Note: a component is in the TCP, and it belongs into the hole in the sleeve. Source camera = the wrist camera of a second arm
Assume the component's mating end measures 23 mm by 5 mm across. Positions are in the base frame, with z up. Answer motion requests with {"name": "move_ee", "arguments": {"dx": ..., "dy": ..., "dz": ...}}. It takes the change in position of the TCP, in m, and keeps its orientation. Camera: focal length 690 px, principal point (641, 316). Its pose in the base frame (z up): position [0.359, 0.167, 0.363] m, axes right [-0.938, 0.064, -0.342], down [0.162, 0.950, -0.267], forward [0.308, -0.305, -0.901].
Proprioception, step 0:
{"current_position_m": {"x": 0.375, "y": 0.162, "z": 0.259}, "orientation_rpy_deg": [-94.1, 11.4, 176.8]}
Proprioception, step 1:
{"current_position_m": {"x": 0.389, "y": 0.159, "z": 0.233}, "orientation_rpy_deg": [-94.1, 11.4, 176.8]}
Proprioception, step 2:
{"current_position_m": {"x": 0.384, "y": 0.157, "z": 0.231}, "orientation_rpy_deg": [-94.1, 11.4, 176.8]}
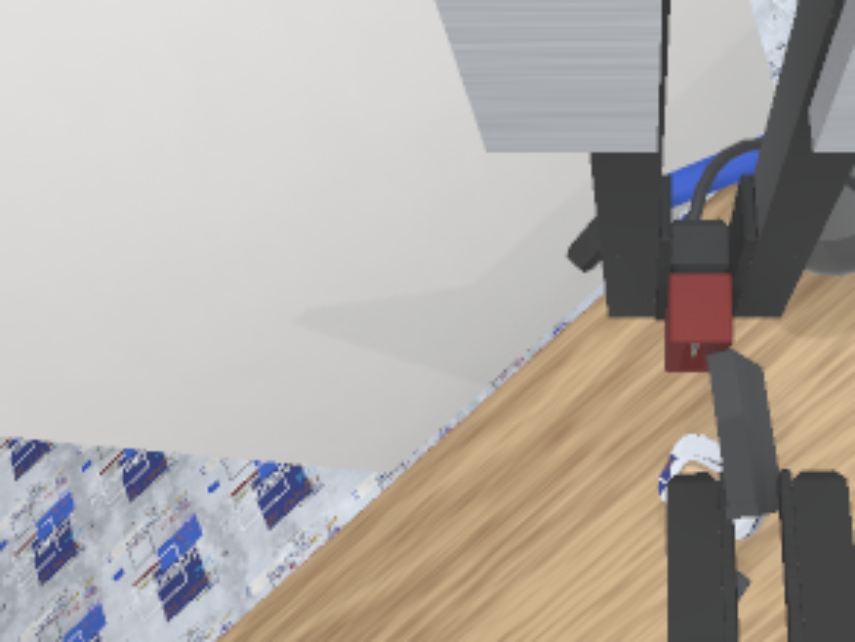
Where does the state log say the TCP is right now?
{"x": 0.384, "y": 0.157, "z": 0.231}
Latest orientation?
[-94.1, 11.4, 176.8]
